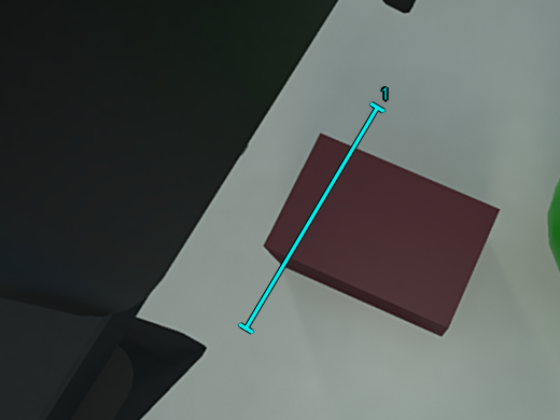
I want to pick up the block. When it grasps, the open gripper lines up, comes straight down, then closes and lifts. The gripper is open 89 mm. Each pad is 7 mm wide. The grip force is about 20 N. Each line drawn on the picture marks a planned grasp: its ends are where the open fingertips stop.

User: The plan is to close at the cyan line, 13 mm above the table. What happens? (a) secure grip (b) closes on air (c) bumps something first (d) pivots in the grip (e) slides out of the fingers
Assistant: a
